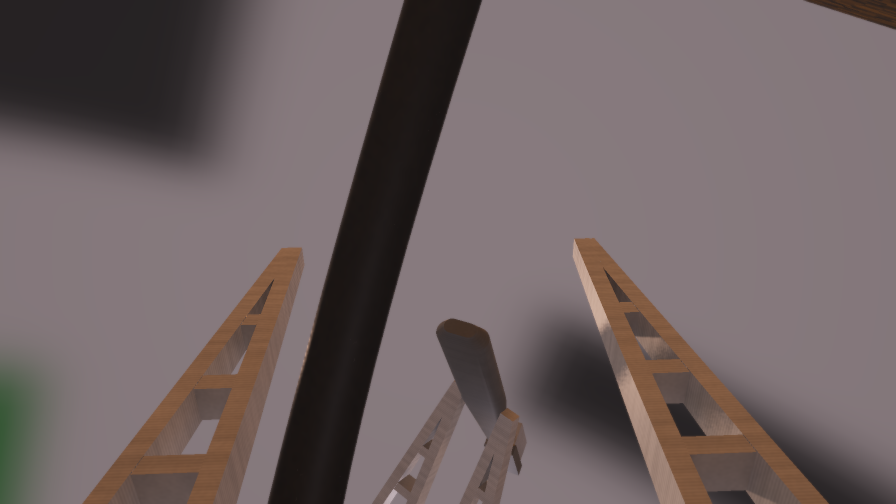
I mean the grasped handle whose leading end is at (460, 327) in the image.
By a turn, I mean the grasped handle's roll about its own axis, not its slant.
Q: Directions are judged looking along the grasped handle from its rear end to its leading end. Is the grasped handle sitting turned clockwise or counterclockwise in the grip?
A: Clockwise

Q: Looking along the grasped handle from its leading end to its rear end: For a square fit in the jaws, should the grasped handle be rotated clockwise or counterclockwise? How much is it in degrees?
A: Clockwise, 15.8°
